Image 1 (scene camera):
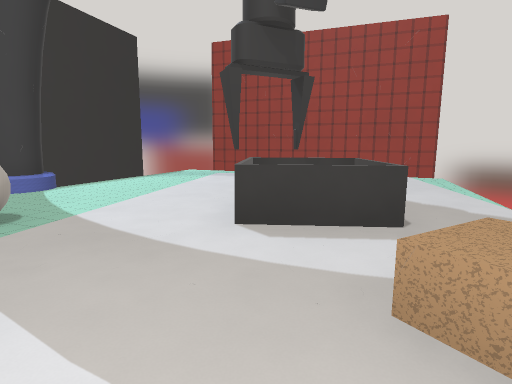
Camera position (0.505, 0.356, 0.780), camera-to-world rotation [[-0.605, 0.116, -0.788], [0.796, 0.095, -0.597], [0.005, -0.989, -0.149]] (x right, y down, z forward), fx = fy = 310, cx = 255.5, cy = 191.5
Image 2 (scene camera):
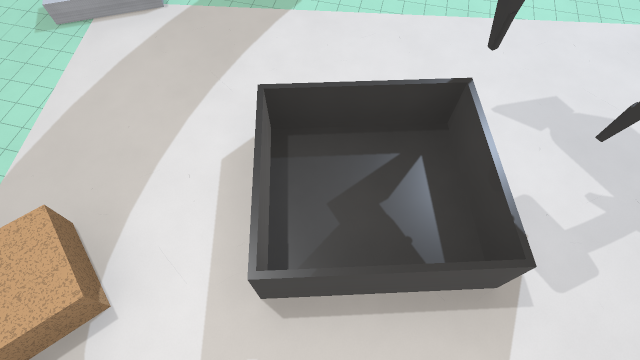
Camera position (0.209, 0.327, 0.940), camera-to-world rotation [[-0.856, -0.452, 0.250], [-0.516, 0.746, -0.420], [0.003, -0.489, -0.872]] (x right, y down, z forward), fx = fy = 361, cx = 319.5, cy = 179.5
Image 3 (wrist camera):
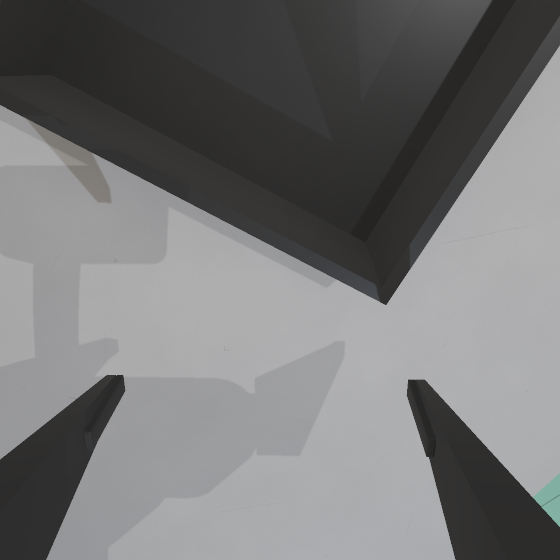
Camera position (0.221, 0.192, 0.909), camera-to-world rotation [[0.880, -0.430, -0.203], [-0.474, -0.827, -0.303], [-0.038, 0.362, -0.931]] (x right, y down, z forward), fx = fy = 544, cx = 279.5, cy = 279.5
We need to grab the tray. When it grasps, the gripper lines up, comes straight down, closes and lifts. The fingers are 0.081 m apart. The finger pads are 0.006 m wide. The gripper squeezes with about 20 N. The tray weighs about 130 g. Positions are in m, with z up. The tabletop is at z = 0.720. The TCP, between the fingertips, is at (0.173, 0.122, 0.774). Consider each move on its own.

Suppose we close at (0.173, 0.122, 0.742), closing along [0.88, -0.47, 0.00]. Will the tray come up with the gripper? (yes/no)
no

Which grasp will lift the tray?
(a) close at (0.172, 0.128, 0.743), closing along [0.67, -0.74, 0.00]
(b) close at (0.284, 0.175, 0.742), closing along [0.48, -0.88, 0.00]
(b)

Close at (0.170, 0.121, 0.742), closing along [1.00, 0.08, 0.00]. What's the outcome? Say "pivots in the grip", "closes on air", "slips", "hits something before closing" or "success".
hits something before closing

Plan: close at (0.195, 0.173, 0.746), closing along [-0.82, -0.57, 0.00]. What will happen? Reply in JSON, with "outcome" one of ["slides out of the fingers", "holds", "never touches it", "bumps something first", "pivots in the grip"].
{"outcome": "holds"}

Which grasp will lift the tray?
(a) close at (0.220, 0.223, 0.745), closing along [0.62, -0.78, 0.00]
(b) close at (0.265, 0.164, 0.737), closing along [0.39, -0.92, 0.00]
(b)

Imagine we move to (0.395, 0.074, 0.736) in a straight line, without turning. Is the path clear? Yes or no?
No
